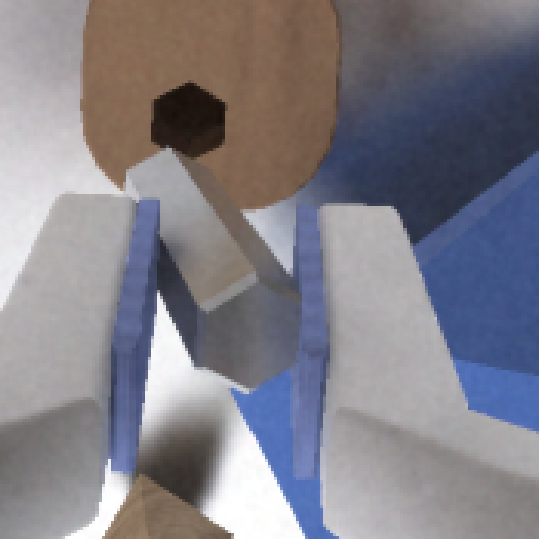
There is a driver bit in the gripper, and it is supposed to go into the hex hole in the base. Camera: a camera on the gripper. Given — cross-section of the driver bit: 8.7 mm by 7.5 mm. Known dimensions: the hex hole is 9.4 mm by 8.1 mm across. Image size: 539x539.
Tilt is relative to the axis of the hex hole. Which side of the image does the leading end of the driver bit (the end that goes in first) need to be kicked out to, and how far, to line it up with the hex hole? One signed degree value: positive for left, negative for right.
-15°
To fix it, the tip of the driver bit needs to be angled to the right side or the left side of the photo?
It needs to be angled to the right side.
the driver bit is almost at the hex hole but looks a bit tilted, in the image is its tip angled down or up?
its tip is angled up.
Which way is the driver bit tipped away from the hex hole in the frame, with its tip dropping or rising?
rising
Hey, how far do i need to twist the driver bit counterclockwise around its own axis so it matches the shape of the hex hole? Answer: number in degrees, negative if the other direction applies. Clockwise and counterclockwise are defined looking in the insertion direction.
0
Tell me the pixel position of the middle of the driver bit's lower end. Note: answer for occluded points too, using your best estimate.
(165, 191)
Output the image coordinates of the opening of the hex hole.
(188, 122)
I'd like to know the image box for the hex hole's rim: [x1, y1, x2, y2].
[151, 83, 225, 160]
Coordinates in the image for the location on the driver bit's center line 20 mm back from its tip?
(216, 275)
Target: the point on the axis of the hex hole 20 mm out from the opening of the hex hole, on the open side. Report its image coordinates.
(177, 173)
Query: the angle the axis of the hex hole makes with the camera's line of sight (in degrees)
14
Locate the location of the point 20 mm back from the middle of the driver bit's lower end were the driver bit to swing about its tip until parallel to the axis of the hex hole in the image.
(147, 273)
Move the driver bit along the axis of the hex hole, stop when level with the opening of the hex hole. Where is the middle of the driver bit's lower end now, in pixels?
(181, 121)
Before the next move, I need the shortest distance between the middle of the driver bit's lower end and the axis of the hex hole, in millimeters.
0.7
